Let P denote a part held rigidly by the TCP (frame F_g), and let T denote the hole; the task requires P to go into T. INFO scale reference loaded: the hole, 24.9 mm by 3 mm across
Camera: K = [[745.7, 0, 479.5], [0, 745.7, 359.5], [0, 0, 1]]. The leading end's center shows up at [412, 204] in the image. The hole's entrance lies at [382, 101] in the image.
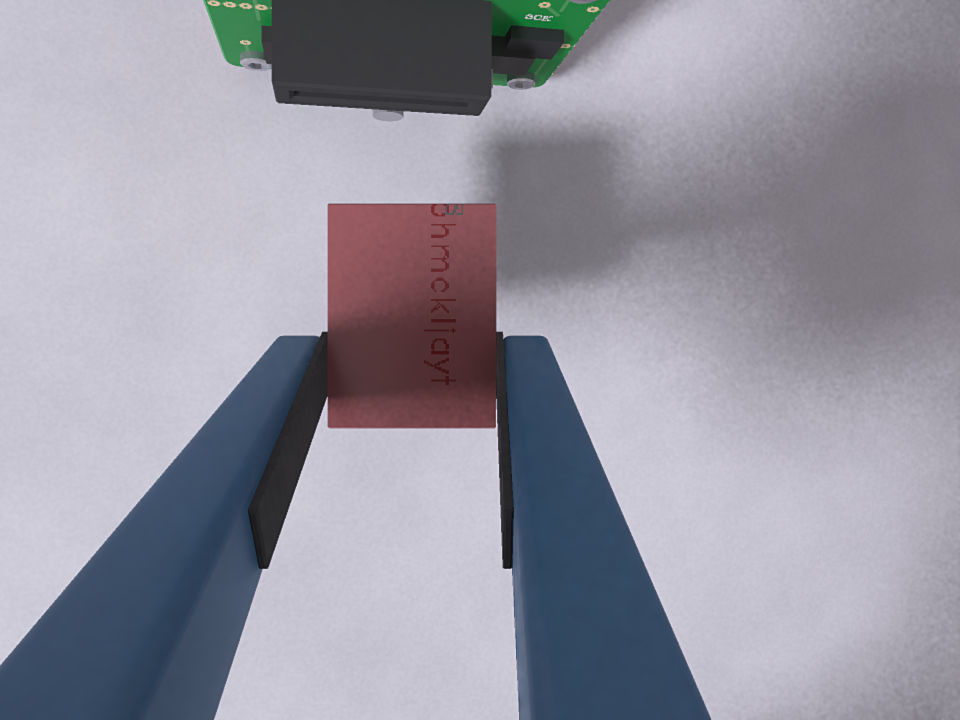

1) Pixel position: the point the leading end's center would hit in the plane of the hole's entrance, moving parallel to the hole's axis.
[412, 103]

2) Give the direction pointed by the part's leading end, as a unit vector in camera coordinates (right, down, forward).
[0.00, -1.00, -0.01]

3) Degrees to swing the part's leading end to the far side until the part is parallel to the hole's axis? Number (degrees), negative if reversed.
0.0

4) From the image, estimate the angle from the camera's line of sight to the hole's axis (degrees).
71.4

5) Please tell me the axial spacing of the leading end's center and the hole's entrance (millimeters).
14.5

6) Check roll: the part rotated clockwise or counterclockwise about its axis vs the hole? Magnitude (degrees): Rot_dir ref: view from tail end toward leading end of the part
11.3 deg counterclockwise

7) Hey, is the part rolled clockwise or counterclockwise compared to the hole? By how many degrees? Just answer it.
11.3 deg counterclockwise

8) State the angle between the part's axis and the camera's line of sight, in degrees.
78.7

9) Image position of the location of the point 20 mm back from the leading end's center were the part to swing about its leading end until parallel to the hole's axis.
[412, 344]

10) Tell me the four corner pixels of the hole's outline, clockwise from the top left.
[292, 92], [470, 103], [466, 110], [293, 99]
